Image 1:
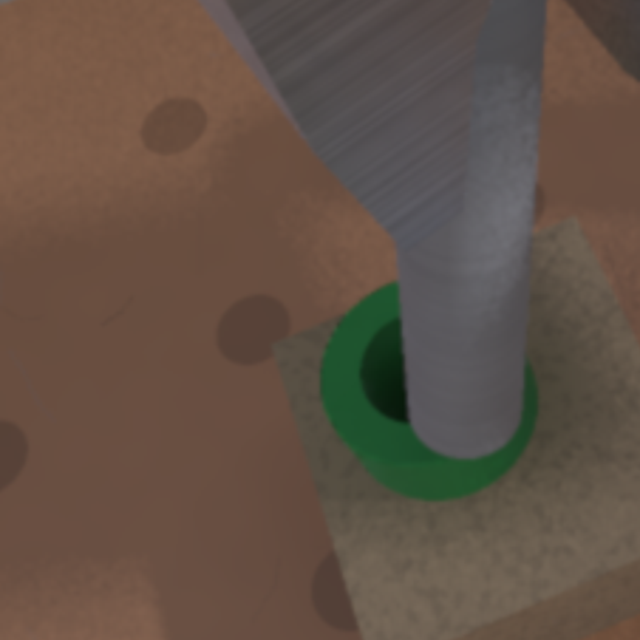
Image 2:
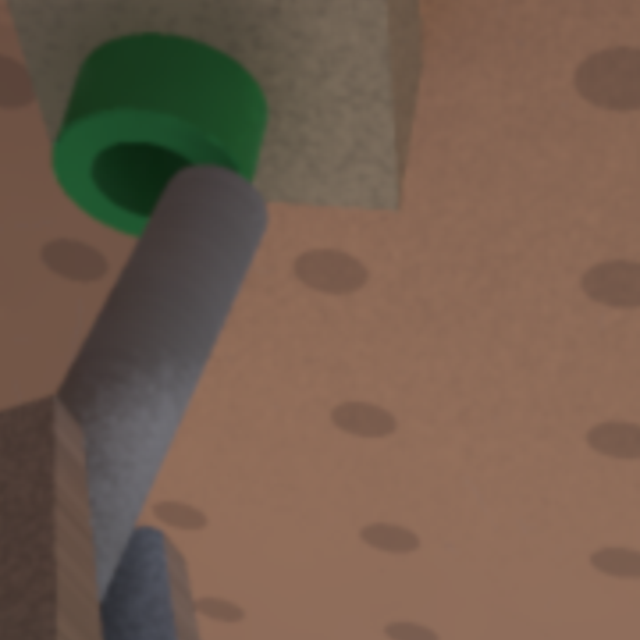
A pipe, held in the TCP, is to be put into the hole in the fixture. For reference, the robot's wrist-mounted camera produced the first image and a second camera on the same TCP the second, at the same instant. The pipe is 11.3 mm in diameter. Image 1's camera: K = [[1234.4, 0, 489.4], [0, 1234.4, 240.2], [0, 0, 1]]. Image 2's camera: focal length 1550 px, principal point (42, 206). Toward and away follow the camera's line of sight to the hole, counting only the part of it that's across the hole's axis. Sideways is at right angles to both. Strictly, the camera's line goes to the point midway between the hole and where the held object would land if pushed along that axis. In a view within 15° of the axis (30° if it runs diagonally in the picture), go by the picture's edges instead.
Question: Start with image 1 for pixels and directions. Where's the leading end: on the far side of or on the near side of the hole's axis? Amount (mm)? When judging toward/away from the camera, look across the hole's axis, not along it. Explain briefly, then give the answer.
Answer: Image 1: leading end at (465, 407), hole at (419, 366)
Image 2: leading end at (216, 208), hole at (148, 181)
Let g be the gap along the axis, d the offset away from image 1's camera, and s the offset to the right in image 1
s ≈ 2.1 mm
In image 1 it looks -5.9 mm out along the axis: 0.45 g + 0.89 d - 0.02 s = -5.9
In image 2 it looks 0.8 mm out along the axis: 0.79 g + 0.27 d - 0.55 s = 0.8
Solving: g = 5.7 mm, d = -9.5 mm
So: 9.5 mm to the near side
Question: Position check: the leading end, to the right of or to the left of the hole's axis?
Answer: Right
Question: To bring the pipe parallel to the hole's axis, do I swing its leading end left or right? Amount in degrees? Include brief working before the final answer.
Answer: Leading end at (465, 407)
30 mm back along its center line: (463, 219)
If it were straight, that would be at (392, 270)
The difference has a component of 87.9 px right
At about 12.57 px/mm, that's 87.9 / 12.57 = 7.0 mm
Its back end leans asin(7.0 / 30) = 13° that way, so its leading end points left
So: 13° right
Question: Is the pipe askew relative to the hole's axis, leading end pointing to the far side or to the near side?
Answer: Near side
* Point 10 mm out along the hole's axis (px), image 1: (397, 327)
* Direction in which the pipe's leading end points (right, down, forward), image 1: [-0.01, 0.61, 0.79]
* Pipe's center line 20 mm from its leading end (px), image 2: (154, 334)
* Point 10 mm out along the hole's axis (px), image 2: (127, 252)
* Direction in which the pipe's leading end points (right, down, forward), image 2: [0.37, -0.60, 0.71]
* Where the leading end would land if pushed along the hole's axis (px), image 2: (226, 167)
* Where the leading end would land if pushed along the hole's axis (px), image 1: (476, 428)
